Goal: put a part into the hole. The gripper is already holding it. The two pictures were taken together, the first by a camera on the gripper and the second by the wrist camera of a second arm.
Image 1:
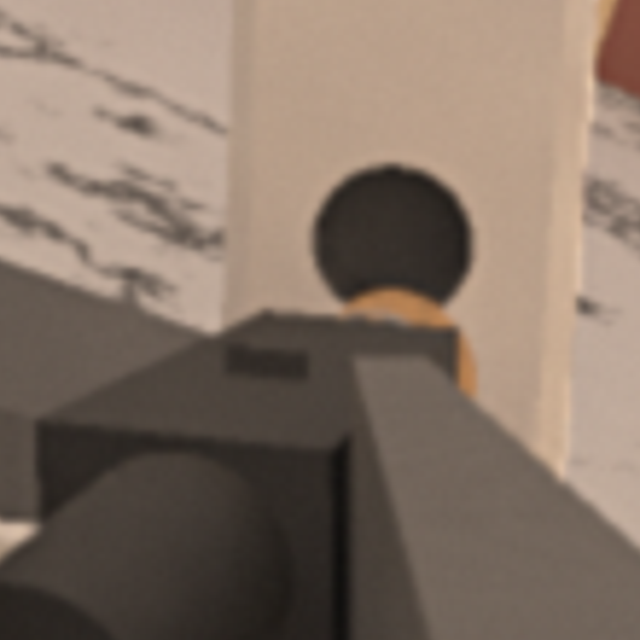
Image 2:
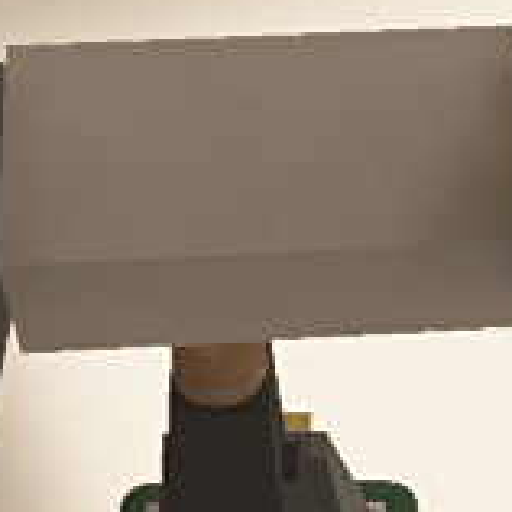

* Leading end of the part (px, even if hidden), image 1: [400, 369]
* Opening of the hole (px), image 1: [392, 243]
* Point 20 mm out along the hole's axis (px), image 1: [362, 341]
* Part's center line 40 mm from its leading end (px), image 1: [127, 615]
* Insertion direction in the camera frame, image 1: [0.06, -0.34, 0.94]
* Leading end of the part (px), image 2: [216, 323]
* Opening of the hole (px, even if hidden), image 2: [235, 247]
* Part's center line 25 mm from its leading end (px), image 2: [227, 486]
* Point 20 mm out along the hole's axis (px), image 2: [244, 355]
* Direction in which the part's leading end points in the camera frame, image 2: [0.02, -0.73, -0.69]
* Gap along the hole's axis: 16.7 mm
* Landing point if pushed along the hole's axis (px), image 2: [206, 230]
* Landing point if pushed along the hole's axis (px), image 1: [422, 286]
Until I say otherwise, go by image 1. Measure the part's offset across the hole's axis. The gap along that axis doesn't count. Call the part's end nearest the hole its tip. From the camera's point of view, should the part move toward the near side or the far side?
Toward the near side.
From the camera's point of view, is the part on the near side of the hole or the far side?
The far side.
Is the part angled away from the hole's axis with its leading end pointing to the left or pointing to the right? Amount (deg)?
Right, 13 degrees
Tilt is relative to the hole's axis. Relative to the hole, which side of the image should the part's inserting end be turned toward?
Left
